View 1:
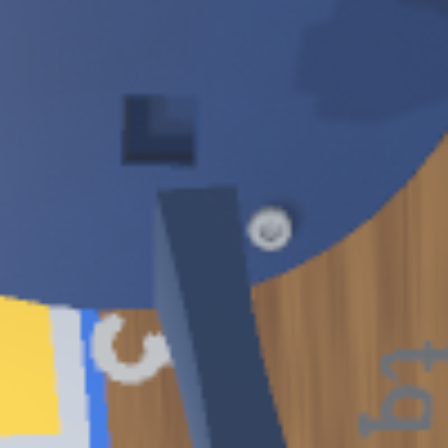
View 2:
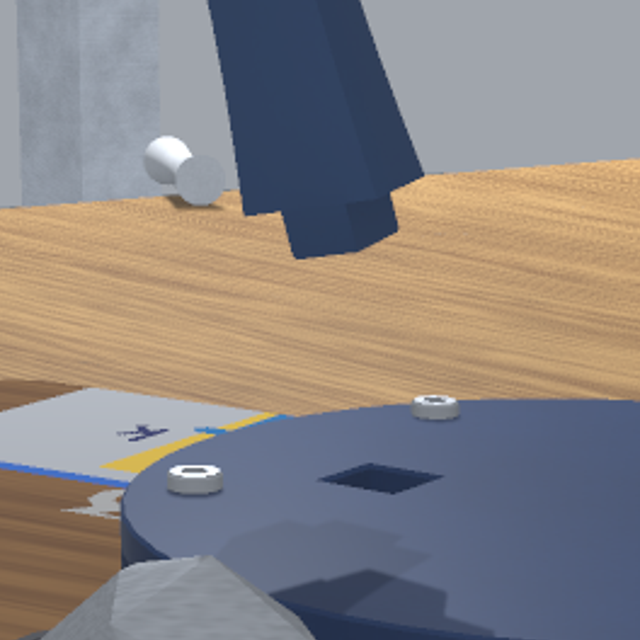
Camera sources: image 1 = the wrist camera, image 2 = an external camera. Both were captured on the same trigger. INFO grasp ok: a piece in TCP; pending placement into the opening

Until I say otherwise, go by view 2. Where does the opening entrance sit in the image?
[381, 478]
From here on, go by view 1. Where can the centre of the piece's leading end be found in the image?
[189, 220]
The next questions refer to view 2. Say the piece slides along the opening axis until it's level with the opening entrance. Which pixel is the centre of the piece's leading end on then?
[345, 485]
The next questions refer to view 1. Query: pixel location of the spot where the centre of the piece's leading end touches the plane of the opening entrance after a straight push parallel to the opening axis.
[197, 140]
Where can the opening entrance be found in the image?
[160, 131]
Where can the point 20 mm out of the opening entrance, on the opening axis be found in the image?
[151, 187]
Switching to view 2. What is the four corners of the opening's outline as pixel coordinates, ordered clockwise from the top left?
[321, 480], [369, 464], [439, 476], [392, 492]
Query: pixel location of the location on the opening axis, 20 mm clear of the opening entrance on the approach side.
[383, 303]
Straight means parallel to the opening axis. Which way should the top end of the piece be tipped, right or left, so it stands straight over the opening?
It should be tipped right.
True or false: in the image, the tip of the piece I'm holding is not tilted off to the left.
True
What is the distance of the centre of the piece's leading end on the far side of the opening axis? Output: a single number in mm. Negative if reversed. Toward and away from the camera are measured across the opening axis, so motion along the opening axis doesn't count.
-3.6
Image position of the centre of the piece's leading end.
[347, 246]
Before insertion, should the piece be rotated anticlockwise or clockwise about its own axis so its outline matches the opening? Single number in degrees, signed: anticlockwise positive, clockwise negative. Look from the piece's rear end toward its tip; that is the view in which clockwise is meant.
-1
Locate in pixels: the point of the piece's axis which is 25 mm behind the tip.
[287, 17]
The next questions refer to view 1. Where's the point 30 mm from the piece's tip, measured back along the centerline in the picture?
[222, 379]
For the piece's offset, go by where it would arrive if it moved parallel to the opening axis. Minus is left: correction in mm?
-5.3 mm
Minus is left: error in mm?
5.3 mm
